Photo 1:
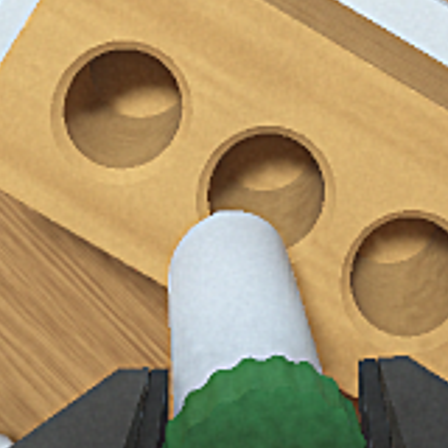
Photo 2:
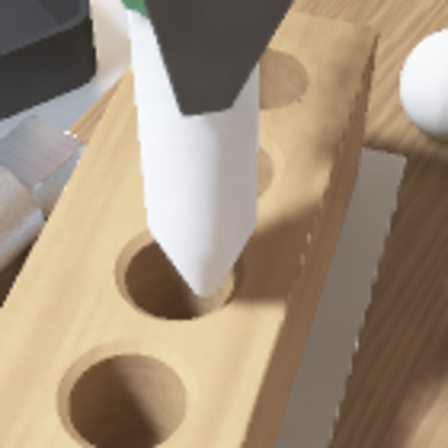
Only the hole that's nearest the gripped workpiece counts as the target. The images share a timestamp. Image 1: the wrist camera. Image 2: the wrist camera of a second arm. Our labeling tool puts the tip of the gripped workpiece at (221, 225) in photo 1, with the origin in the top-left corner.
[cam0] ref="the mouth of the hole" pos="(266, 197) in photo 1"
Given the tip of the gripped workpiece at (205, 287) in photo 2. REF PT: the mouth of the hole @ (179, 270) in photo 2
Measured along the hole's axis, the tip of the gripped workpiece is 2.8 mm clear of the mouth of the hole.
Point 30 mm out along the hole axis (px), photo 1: (267, 291)
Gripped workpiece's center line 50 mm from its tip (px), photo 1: (255, 429)
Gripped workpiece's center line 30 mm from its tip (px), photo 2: (199, 141)
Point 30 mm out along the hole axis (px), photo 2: (173, 141)
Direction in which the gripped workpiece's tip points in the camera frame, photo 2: [0.01, 0.65, 0.76]
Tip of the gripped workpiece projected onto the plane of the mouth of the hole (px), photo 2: (205, 298)
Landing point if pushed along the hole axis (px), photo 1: (222, 217)
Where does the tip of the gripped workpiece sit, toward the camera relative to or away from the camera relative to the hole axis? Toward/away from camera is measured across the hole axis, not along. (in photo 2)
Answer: Toward
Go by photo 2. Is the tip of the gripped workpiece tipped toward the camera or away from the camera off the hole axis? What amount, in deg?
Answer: Toward, 6°
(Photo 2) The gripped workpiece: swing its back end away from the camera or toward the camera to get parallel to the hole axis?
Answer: Toward
